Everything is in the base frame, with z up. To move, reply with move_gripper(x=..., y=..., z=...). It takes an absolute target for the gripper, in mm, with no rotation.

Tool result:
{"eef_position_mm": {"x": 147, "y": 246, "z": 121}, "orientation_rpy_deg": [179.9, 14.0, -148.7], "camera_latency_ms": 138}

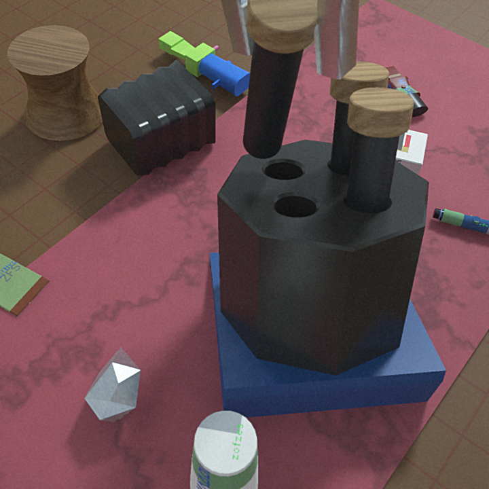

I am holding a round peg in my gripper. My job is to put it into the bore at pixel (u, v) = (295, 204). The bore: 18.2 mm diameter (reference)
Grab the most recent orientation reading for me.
[179.9, 14.0, -148.7]
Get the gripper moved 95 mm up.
move_gripper(x=147, y=246, z=216)
